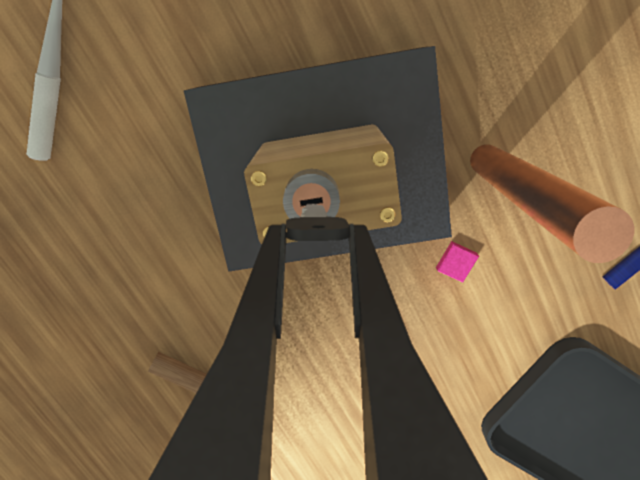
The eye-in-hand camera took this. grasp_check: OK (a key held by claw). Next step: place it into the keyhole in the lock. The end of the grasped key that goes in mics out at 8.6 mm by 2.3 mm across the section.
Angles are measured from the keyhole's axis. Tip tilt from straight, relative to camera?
7° away from the camera.

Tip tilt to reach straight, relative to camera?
7° toward the camera.

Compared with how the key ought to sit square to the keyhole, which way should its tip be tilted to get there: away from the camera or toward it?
Toward it

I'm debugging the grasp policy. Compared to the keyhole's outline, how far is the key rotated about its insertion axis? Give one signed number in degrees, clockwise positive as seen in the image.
10°

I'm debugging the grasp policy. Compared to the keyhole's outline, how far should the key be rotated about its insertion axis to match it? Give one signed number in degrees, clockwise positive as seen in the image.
-10°

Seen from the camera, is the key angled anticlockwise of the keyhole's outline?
No

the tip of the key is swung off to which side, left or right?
left

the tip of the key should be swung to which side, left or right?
right

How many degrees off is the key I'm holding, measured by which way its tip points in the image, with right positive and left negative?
-4°
